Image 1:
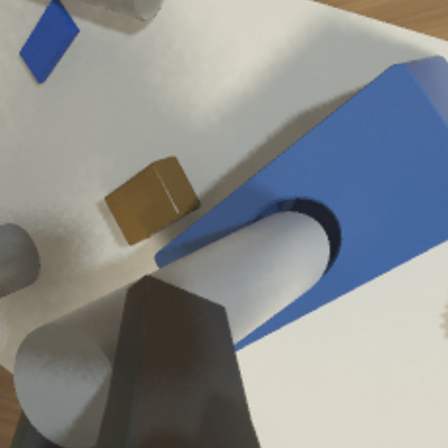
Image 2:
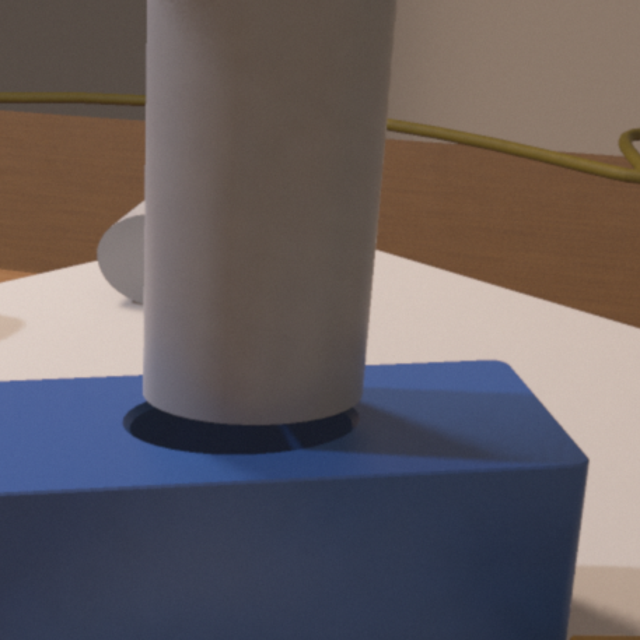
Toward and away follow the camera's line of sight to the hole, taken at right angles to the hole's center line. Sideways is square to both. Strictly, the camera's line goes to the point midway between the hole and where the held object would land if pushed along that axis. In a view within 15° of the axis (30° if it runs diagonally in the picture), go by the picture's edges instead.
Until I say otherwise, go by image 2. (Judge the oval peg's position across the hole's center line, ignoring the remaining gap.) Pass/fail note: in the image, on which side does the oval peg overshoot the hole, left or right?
Right
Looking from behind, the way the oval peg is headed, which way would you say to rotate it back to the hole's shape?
Clockwise.
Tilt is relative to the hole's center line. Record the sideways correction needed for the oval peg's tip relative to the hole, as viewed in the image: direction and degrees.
Right, 1.8°
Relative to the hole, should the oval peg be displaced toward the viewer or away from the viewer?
Toward the viewer
